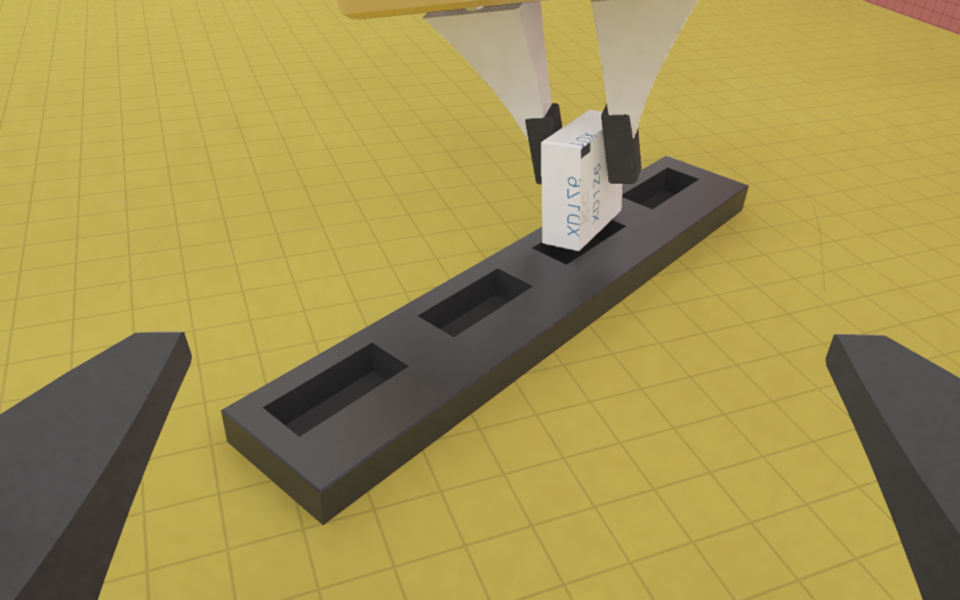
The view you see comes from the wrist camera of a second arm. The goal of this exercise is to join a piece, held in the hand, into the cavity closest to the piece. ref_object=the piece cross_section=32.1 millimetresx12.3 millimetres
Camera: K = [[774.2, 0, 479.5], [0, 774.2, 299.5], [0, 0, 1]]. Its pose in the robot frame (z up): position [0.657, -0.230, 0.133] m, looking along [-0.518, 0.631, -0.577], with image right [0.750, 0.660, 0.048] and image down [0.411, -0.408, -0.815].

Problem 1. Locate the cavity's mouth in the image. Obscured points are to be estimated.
(580, 236)

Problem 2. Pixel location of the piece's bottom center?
(583, 227)

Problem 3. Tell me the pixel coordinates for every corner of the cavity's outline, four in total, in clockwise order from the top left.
(531, 248), (592, 211), (626, 226), (566, 264)

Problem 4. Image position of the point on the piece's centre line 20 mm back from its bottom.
(584, 167)

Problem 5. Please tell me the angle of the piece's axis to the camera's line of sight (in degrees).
65

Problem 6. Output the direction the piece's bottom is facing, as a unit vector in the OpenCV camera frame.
[0.05, 0.86, 0.51]

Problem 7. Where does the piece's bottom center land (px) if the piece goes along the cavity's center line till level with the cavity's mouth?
(582, 230)

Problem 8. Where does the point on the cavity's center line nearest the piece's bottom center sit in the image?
(580, 233)

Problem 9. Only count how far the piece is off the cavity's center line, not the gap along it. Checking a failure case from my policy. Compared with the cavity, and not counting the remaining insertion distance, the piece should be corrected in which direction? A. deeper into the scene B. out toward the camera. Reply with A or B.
B

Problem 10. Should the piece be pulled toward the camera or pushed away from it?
pulled

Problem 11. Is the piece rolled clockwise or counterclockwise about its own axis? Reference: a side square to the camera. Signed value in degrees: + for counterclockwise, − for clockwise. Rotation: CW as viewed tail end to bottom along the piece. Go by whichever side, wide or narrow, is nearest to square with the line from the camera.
-24

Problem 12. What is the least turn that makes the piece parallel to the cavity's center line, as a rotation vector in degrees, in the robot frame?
[0, 7, 0]

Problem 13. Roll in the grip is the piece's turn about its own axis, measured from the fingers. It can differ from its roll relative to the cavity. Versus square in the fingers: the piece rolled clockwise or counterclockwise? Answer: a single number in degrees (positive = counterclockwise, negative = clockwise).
-11

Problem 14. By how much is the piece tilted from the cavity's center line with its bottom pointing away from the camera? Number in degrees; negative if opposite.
-4

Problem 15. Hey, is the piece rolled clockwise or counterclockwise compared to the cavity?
Counterclockwise

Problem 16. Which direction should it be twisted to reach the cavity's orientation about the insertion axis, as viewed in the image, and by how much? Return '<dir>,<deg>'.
clockwise,10

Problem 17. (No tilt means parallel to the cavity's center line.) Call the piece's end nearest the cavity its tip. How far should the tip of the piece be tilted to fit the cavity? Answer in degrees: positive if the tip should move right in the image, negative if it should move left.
-6°

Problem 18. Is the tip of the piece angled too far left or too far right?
Too far right

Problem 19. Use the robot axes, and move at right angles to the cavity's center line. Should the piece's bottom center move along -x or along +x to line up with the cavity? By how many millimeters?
1.8 mm +x
